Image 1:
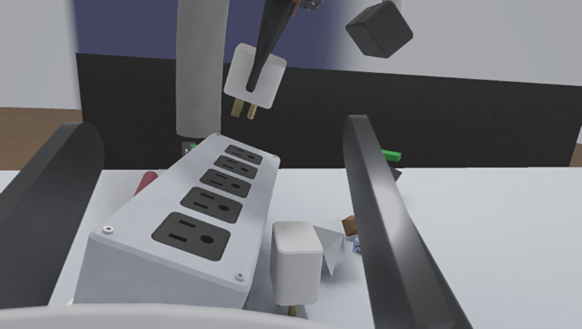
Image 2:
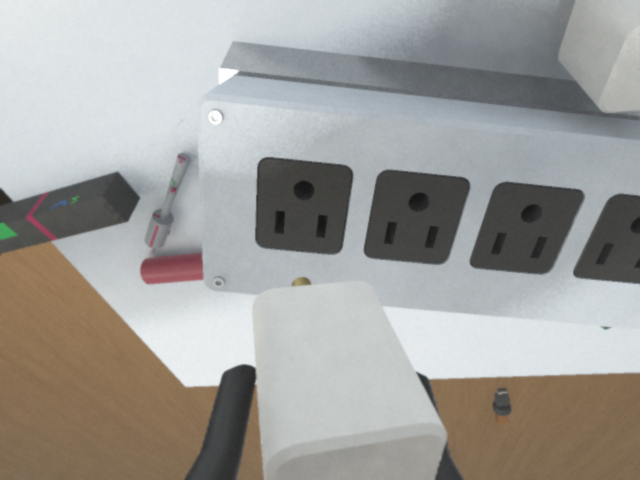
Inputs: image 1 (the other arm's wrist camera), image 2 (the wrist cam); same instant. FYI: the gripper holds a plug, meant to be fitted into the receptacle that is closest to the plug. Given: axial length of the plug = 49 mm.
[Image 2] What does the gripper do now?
Tilt the plug's back end 12.0° to the left, pivoting on its leading end. Roll it 4.2° clockwise, as seen from its back end. Shift the plug 2.0 mm to the left and 11.5 mm nearer to the camera. Then guide it straight in.
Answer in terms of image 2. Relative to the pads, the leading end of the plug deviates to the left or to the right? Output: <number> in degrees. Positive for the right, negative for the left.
-11.9
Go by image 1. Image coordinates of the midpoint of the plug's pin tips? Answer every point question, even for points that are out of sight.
(242, 115)
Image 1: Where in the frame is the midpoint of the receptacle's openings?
(244, 154)
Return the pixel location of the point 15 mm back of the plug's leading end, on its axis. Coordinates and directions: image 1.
(248, 97)
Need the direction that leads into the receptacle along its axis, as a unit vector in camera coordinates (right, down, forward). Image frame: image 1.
[-0.37, 0.89, 0.28]
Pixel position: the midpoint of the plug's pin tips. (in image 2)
(300, 303)
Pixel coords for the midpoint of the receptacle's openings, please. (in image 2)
(302, 209)
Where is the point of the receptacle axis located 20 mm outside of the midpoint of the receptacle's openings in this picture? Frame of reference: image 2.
(298, 242)
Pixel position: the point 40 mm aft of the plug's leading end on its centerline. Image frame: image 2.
(339, 457)
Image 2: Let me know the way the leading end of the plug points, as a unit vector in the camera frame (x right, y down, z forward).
[-0.20, -0.50, 0.85]
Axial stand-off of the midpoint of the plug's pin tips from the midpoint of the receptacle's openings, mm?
29.7 mm
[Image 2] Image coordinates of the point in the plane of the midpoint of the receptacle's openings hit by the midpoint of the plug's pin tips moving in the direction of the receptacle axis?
(305, 243)
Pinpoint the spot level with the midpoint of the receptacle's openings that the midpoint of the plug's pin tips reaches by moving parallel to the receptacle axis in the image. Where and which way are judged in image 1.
(230, 149)
